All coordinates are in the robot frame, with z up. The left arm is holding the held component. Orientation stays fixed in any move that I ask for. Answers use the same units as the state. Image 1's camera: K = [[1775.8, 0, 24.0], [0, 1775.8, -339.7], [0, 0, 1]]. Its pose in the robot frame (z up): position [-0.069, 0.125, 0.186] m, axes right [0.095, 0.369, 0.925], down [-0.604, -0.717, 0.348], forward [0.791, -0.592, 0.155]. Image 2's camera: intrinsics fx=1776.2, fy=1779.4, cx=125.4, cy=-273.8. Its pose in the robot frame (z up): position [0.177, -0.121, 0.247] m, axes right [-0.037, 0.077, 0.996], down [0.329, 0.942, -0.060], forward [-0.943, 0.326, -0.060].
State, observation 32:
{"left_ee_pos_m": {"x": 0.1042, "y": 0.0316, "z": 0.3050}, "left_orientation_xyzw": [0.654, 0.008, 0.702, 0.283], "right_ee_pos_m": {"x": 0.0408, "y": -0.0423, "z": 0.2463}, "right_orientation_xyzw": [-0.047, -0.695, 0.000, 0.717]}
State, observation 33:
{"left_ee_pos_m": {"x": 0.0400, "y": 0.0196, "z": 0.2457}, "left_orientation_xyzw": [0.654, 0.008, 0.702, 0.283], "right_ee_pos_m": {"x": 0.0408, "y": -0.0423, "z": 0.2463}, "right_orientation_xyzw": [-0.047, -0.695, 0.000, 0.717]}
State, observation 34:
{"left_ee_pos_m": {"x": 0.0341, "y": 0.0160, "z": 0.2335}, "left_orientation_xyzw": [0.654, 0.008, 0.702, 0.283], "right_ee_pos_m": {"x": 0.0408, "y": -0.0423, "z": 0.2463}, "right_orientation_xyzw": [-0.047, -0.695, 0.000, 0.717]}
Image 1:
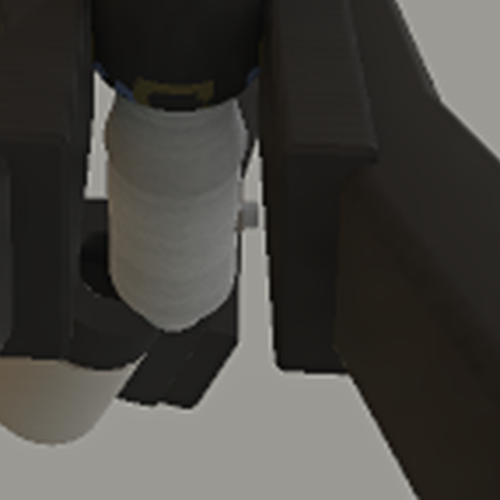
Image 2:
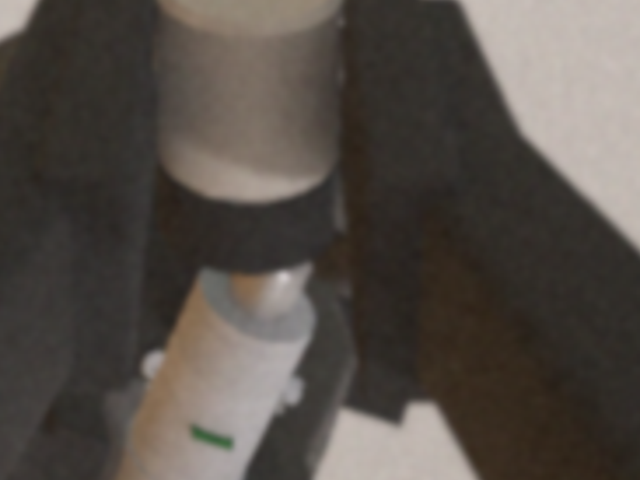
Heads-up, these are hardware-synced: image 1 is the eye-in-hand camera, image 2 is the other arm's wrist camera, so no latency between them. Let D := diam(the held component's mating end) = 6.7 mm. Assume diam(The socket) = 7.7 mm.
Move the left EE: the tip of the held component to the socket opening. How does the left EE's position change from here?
{"x": 0.0087, "y": -0.0097, "z": -0.0029}
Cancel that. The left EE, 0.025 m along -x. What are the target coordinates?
{"x": 0.0091, "y": 0.0160, "z": 0.2335}
